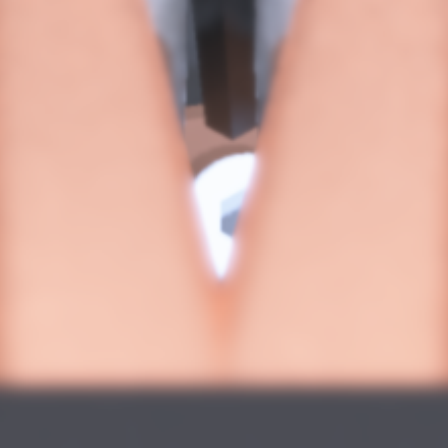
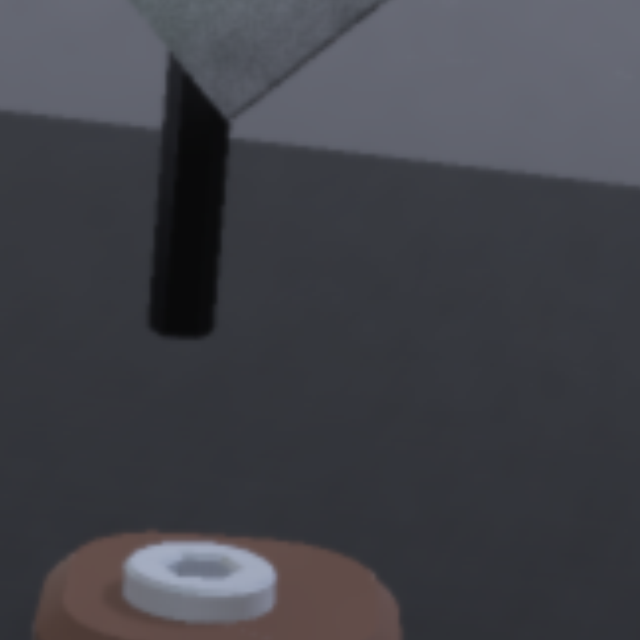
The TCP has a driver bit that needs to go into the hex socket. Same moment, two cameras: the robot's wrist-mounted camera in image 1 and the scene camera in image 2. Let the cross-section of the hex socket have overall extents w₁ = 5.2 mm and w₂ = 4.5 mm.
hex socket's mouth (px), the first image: (248, 214)
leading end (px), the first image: (232, 112)
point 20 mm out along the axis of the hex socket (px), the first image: (252, 131)
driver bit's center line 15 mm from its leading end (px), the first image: (227, 34)
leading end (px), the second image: (180, 332)
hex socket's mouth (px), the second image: (200, 564)
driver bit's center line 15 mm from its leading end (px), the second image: (197, 117)
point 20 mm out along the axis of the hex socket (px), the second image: (222, 284)
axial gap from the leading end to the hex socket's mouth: 0.017 m
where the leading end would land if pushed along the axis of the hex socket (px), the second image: (162, 568)
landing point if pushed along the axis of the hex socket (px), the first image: (231, 183)
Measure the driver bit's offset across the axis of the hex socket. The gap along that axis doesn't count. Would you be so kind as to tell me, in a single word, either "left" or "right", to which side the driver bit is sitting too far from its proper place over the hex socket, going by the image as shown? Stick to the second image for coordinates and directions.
left
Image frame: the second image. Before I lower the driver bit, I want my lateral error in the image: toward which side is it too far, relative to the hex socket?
The left.
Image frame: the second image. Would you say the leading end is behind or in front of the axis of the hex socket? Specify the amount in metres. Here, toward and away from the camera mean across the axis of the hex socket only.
in front, 0.001 m
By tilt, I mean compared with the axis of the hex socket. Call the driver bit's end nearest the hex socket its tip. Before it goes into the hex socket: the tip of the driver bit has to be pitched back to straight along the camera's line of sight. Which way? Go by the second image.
Toward the lens
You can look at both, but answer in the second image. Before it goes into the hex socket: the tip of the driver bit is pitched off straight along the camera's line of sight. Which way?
Away from the lens
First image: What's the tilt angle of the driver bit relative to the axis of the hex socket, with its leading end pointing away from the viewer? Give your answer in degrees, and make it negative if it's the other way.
0
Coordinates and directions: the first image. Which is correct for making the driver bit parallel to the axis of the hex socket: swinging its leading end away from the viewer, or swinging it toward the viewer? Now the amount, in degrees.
0°
